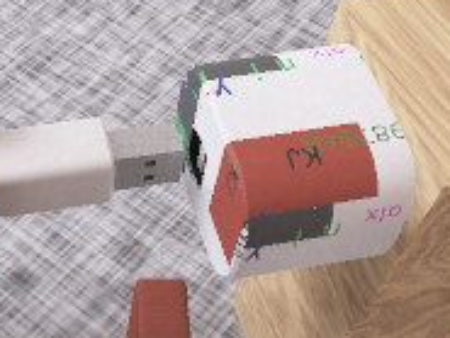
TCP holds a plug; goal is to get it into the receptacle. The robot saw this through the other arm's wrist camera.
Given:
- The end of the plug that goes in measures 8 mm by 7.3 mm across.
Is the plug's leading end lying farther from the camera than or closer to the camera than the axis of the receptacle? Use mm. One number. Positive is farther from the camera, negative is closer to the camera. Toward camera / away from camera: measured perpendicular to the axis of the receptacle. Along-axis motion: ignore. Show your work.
Tip at (177, 149), receptacle at (197, 156)
Gap along the axis ≈ 2.6 mm
Pushed straight in, it lands at (192, 147)
Its miss has a component of 3.2 px farther from the camera
Scale that way ≈ 1.68 px/mm
Offset = 3.2 / 1.68 = 1.9 mm
Final answer: 1.9
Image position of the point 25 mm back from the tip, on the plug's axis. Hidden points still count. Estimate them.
(29, 170)
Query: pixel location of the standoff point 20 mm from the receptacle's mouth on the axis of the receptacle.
(78, 174)
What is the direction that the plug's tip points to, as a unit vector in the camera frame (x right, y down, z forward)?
[0.98, -0.15, 0.08]
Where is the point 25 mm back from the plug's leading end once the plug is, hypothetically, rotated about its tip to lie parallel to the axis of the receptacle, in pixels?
(29, 171)
